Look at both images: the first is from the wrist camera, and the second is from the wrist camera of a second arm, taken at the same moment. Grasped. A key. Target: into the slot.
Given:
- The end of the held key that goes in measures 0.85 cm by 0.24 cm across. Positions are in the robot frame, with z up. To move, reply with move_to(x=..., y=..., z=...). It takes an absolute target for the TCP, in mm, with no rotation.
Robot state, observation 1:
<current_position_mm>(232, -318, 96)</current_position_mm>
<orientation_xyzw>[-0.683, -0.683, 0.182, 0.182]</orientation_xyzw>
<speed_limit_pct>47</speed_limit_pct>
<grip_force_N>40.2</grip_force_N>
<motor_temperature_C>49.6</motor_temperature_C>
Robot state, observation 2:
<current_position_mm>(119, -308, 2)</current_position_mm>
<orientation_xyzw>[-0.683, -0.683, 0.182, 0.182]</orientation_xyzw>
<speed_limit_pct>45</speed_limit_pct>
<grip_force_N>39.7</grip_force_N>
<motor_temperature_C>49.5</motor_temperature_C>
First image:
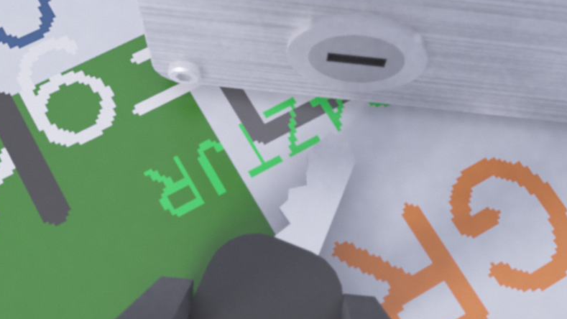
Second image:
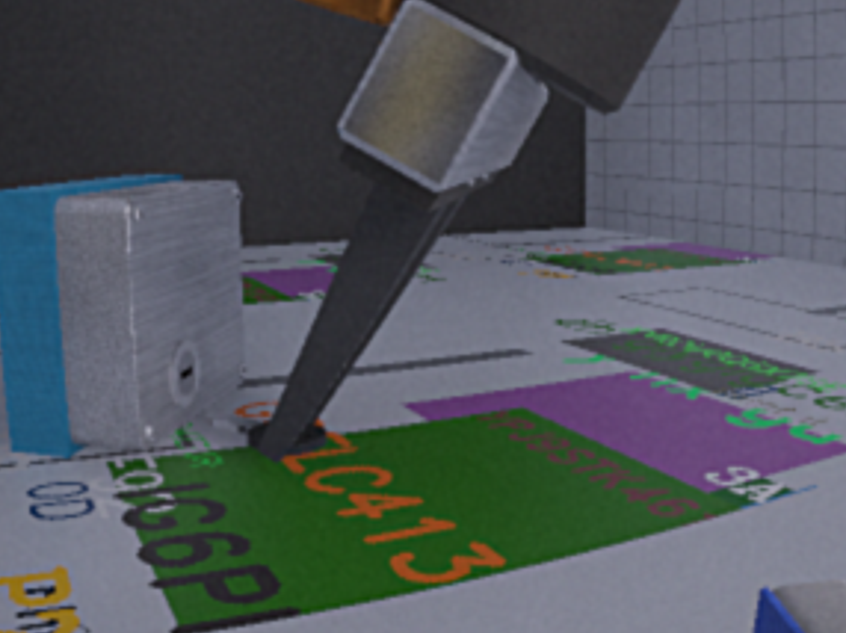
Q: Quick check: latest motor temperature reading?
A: 49.5 C
